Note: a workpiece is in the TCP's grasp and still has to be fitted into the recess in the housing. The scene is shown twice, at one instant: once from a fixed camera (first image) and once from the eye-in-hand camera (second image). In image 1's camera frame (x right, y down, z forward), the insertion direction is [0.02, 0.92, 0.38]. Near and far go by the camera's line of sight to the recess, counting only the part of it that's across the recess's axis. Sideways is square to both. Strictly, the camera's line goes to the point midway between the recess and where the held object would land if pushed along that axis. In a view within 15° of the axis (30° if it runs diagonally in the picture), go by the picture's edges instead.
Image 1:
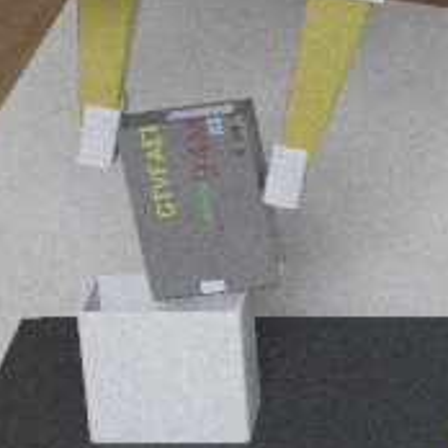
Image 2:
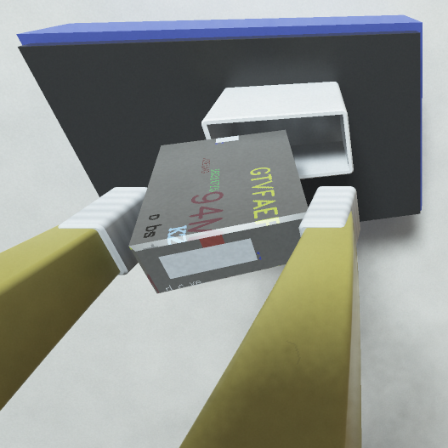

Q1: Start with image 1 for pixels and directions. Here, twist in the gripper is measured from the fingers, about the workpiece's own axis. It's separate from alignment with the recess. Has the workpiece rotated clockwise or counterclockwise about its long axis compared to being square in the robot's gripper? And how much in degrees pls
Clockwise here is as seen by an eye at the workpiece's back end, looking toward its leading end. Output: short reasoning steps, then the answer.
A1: Across its leading end, its midline runs from (161,291) to (279,277)
Square in the fingers, that would run from (160,292) to (279,276)
So it's rolled about 1° clockwise
=> Clockwise, 1°

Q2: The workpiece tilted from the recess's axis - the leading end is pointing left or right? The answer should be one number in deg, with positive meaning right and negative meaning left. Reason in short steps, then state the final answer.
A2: Leading end at (220,284)
30 mm back along its center line: (195,168)
If it were straight, that would be at (211,171)
The difference has a component of 15.0 px left
At about 4.34 px/mm, that's 15.0 / 4.34 = 3.5 mm
Its back end leans asin(3.5 / 30) = 7° that way, so its leading end points right
=> 7

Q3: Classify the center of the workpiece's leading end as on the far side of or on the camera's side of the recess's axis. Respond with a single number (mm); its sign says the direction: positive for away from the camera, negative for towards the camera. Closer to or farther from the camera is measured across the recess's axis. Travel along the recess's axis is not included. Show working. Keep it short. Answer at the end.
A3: Image 1: leading end at (220,284), recess at (165,292)
Image 2: leading end at (232,156), recess at (283,149)
Let g be the gap along the axis, d the offset away from image 1's camera, and s the offset to the right in image 1
s ≈ 13.1 mm
In image 1 it looks 0.6 mm out along the axis: 0.88 g + 0.48 d - 0.01 s = 0.6
In image 2 it looks 4.4 mm out along the axis: 0.37 g + 0.81 d + 0.46 s = 4.4
Solving: g = 2.6 mm, d = -3.2 mm
=> -3.2

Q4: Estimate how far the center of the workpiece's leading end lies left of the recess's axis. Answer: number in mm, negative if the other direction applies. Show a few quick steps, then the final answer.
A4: Leading end at (220,284), recess at (165,292)
Gap along the axis ≈ 2.4 mm
Pushed straight in, it lands at (221,293)
Its miss has a component of 55.7 px right
Scale that way ≈ 4.26 px/mm
Offset = 55.7 / 4.26 = 13.1 mm
=> -13.1

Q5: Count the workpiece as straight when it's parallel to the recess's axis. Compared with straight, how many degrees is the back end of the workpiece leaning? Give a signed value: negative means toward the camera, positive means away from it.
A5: +5°
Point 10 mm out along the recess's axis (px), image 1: (161,255)
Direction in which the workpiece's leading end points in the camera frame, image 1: [0.15, 0.94, 0.31]
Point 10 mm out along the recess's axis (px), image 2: (281,163)
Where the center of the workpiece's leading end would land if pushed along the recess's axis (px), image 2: (233,153)
